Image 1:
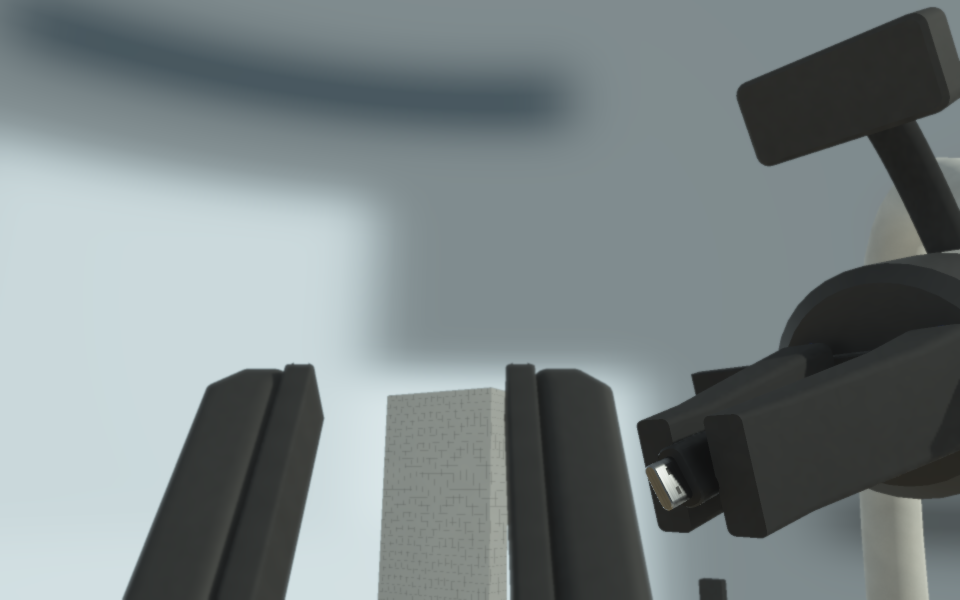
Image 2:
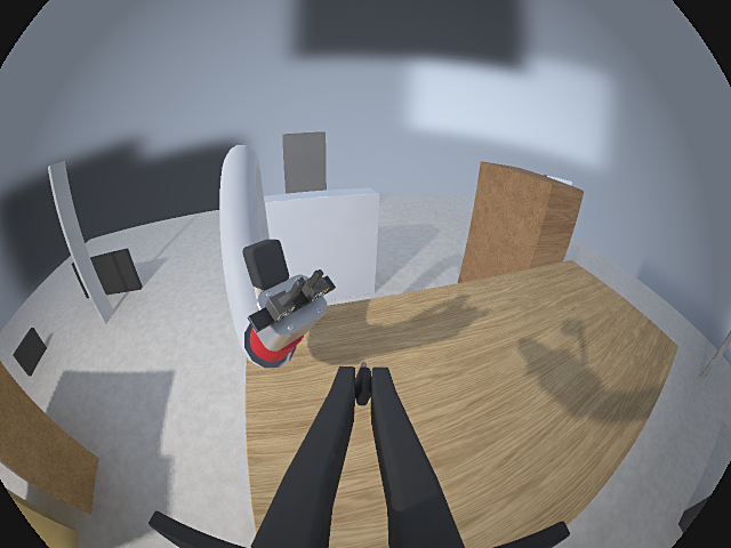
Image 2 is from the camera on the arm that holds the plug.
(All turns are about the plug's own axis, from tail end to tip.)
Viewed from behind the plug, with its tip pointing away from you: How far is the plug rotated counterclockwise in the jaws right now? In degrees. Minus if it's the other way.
-19
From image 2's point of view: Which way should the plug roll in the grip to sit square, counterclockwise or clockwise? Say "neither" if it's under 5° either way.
counterclockwise
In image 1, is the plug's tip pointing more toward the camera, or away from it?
toward
